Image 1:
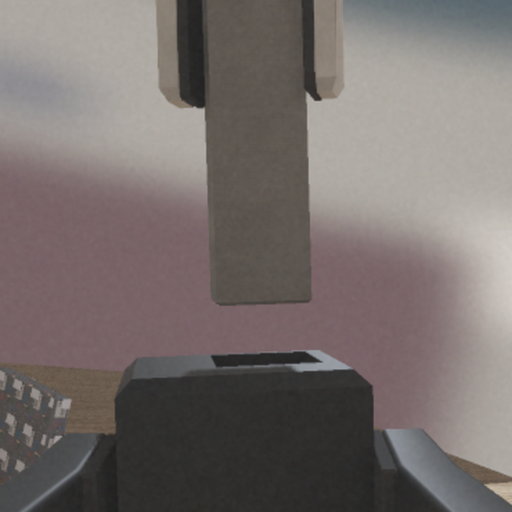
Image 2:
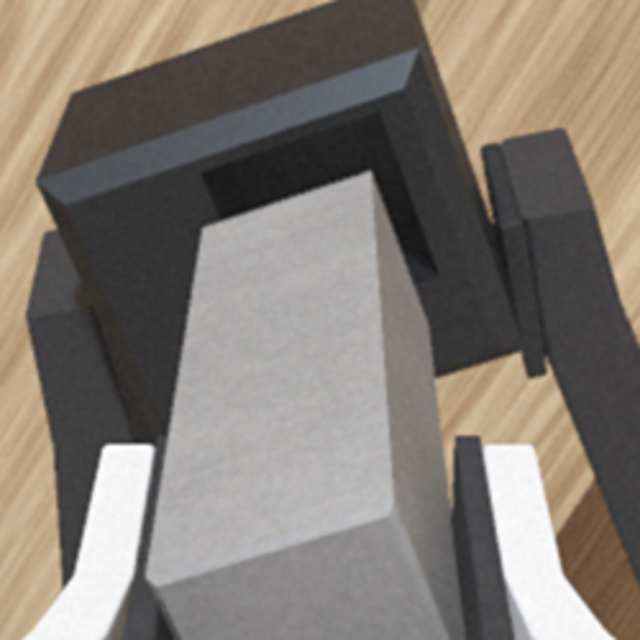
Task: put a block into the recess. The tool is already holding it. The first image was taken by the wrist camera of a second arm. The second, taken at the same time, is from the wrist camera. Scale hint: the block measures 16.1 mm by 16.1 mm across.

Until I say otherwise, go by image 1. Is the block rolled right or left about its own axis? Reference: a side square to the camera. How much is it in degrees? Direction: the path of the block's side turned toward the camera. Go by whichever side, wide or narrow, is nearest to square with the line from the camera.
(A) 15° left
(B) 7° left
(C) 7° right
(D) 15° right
C
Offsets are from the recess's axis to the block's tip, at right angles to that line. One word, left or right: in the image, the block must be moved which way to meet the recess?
right
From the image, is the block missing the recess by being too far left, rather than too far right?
Yes
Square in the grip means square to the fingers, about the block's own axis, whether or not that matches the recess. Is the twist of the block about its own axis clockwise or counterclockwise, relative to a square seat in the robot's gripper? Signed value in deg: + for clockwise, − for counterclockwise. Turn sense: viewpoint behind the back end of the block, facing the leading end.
-20
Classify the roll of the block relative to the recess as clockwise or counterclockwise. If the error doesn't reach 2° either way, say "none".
none
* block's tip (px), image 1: (259, 302)
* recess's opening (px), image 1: (264, 358)
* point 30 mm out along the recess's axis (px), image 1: (259, 190)
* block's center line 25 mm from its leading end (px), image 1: (254, 160)
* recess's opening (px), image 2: (321, 225)
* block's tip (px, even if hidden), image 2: (316, 274)
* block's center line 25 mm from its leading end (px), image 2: (315, 404)
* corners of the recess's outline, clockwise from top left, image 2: (200, 172), (379, 111), (440, 276), (267, 332)
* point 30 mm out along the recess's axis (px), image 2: (322, 367)
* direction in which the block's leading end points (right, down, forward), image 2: [0.00, -0.41, 0.91]
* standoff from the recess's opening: 10 mm
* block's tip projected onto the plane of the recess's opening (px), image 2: (317, 231)
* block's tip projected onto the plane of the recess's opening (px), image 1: (260, 359)
